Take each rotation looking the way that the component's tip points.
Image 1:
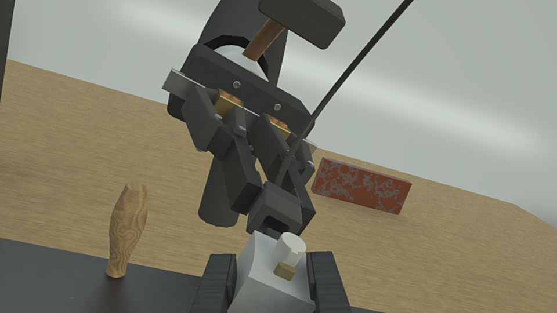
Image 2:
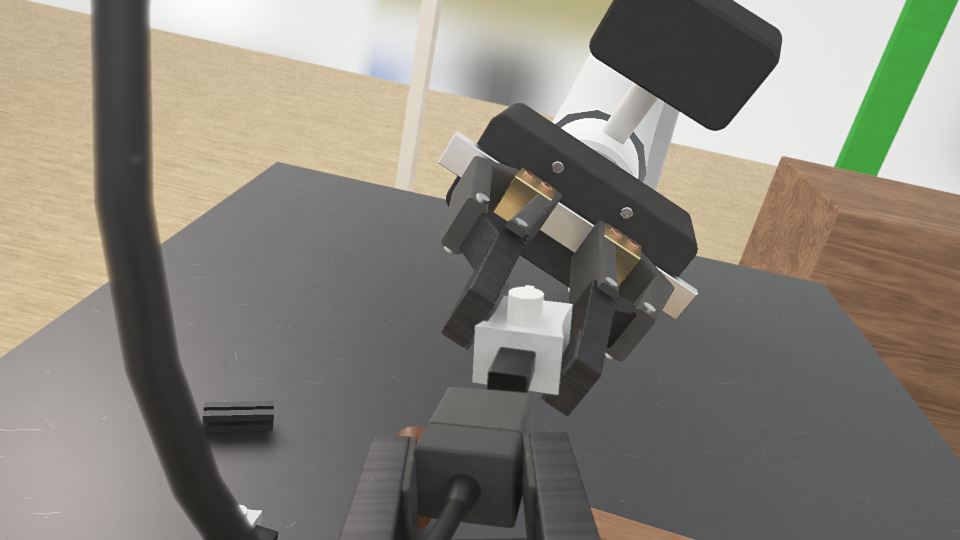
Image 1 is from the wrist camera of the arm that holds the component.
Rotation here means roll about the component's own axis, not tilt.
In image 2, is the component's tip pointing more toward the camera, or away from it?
toward
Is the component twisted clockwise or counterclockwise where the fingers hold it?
clockwise
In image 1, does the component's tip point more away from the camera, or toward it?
away
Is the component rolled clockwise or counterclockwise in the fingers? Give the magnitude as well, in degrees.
29° clockwise
